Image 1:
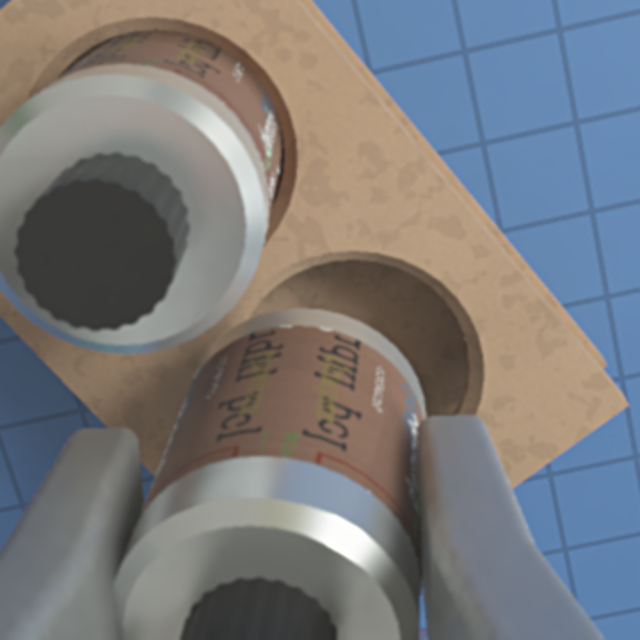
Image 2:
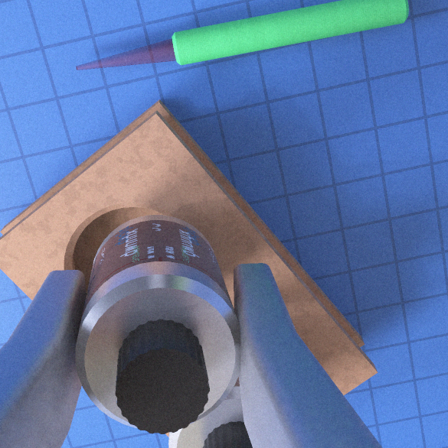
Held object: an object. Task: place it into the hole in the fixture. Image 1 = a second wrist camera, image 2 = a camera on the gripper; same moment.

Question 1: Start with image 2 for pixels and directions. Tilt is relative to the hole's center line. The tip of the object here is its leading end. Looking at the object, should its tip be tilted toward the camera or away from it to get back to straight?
toward

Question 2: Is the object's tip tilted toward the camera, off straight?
No.

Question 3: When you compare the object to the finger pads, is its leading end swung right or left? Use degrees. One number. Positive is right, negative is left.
-5

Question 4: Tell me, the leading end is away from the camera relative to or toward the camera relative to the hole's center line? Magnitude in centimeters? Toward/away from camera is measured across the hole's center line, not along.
toward, 0.3 cm

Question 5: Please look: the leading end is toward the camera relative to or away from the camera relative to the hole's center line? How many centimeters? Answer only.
toward, 0.3 cm
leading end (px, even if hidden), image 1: (308, 407)
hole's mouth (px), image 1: (352, 376)
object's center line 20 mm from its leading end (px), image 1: (291, 488)
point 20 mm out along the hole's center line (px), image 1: (354, 437)
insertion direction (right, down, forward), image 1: [-0.01, -0.28, 0.96]
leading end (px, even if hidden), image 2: (155, 272)
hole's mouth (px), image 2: (133, 268)
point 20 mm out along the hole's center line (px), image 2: (126, 303)
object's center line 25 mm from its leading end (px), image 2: (157, 311)
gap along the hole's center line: 0.7 cm
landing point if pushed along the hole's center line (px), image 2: (156, 262)
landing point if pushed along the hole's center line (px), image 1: (309, 388)

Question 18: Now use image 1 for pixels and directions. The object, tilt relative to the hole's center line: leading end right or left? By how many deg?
right, 5°
